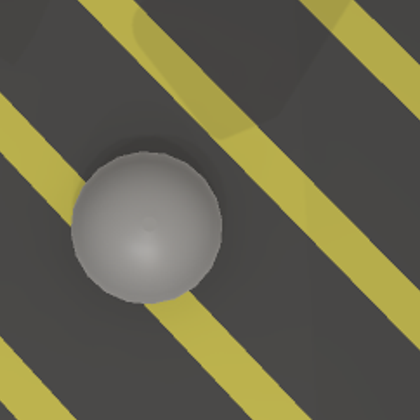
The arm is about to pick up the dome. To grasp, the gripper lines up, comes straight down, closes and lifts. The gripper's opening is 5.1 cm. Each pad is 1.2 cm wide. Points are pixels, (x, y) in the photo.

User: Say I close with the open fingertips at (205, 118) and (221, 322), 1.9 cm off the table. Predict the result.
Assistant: The fingers miss it, and close on air.
